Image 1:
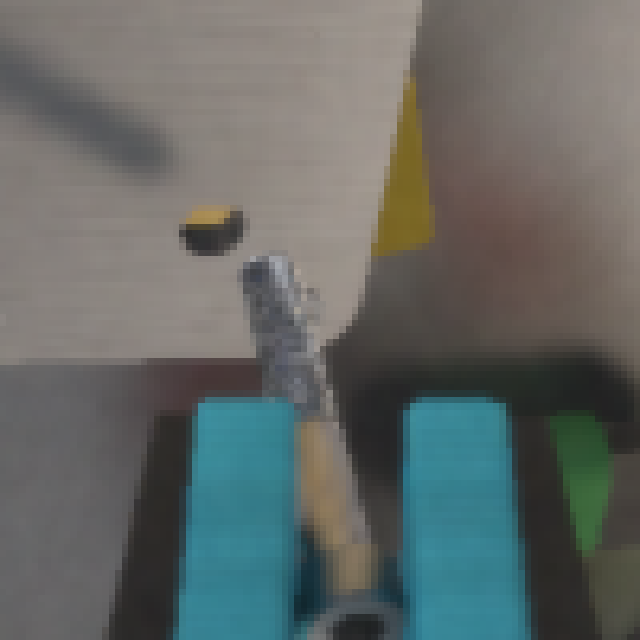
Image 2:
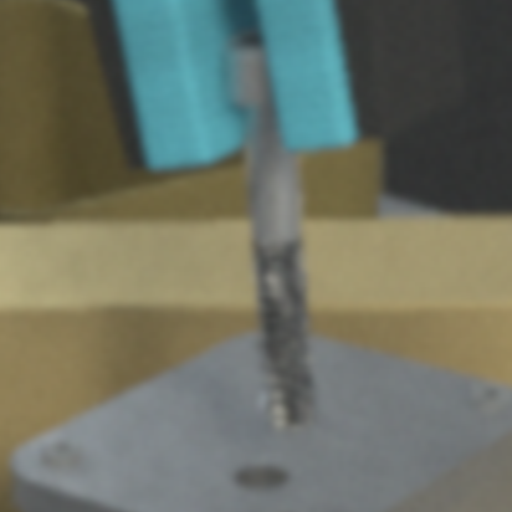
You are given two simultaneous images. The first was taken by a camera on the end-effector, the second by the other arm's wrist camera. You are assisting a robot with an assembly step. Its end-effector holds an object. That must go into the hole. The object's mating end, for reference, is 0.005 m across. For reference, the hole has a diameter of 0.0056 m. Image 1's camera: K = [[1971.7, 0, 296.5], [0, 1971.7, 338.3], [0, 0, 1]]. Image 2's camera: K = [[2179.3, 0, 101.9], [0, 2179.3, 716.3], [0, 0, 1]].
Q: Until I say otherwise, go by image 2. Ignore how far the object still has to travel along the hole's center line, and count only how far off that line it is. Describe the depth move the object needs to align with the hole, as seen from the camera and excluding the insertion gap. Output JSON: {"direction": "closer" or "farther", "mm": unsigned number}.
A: {"direction": "farther", "mm": 1.6}
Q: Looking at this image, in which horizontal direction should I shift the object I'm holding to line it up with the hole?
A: To the left.
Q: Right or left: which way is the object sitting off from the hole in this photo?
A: right
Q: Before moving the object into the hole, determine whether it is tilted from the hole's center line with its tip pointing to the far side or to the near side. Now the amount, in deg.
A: far side, 2°
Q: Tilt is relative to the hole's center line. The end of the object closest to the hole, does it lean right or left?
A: It leans right.
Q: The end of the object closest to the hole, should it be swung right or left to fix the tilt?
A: It should be swung left.
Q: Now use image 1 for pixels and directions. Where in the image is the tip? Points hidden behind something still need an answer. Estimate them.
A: (268, 273)
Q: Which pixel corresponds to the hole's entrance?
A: (213, 230)
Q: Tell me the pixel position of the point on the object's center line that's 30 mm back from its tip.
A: (337, 552)
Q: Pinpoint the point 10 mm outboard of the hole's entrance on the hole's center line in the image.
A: (236, 303)
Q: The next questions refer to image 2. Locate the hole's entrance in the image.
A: (261, 477)
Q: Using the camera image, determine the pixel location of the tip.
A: (291, 422)
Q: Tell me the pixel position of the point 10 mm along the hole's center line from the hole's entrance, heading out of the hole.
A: (261, 383)
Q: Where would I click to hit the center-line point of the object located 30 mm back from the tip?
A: (268, 119)
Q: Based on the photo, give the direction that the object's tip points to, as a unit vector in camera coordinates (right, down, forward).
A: [0.11, 0.83, 0.54]
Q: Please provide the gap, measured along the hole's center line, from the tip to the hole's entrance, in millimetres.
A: 6.6 mm
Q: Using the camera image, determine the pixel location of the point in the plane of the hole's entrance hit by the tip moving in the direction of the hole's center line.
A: (290, 484)
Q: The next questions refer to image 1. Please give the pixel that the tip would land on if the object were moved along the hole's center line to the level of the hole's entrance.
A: (252, 225)
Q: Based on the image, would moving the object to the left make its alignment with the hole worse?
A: No
